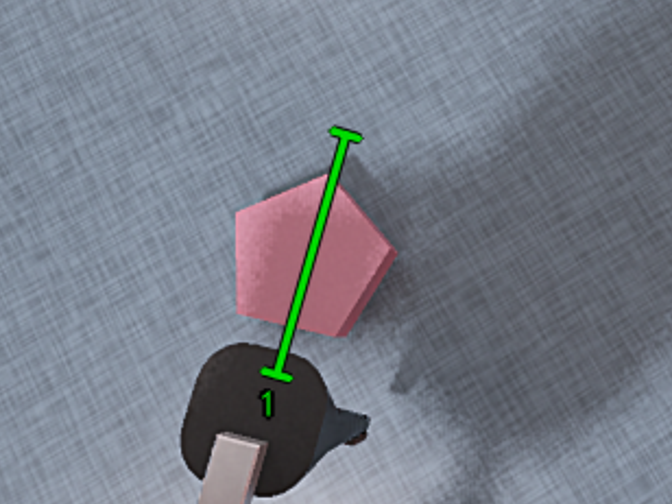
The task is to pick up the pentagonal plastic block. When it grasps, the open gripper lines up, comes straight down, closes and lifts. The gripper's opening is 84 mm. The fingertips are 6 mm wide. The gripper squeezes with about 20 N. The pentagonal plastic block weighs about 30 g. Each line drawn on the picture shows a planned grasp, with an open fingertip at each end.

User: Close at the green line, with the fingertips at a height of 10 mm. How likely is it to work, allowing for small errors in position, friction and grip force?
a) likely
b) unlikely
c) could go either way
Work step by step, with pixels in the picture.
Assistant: Open fingertips: (276, 374) and (345, 134)
Way in: clear.
The fingers overlap it by 8 mm from their tips.
Width at the pads: 51 mm
Once gripped, the pads press on it head-on.
Weight: about 30 g
Center of mass: (311, 258), 3 mm horizontally from the middle of where it's gripped
The pads can hold that.
Answer: a
